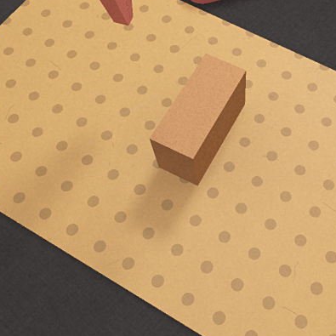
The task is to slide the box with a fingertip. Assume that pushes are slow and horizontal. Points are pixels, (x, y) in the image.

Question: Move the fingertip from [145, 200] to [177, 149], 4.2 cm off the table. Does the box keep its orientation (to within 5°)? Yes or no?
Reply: Yes
